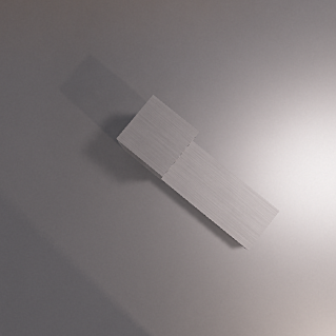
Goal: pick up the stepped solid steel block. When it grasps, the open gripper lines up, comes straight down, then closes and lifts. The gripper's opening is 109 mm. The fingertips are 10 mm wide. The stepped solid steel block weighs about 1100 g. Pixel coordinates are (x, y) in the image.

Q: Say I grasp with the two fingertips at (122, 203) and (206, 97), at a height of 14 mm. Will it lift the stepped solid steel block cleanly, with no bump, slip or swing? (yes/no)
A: yes
